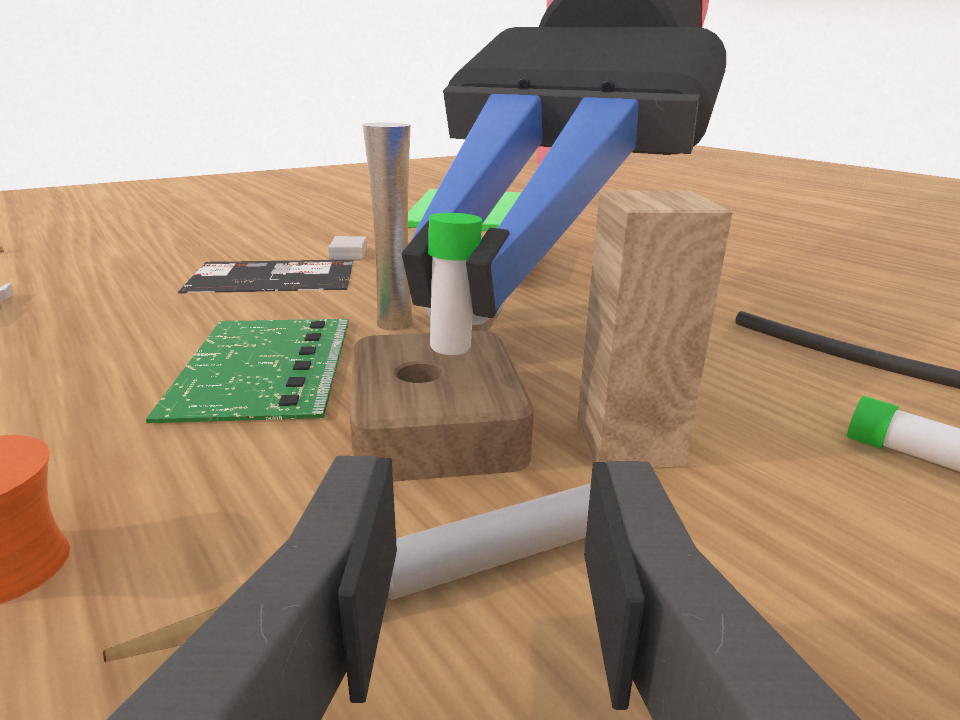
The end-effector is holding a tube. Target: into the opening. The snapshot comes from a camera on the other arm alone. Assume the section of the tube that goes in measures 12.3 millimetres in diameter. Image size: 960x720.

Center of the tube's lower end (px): (450, 347)
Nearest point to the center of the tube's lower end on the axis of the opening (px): (418, 335)
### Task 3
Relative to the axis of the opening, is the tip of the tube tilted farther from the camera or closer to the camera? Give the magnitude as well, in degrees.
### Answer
Closer, 1.3°
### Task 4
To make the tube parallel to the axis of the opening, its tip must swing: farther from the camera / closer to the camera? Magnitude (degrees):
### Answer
Farther, 1.3°
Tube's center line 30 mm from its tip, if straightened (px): (450, 250)
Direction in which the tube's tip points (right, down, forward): [-0.06, 0.91, 0.40]
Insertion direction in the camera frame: [-0.02, 0.90, 0.43]
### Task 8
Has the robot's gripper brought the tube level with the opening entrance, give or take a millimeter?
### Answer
No
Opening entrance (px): (419, 371)
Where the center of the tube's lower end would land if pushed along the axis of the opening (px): (450, 384)
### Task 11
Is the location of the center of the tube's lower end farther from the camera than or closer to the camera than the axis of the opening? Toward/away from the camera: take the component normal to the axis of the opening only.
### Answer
Closer
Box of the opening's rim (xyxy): [396, 361, 442, 381]
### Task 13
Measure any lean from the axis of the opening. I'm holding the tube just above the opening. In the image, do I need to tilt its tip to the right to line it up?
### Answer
Yes
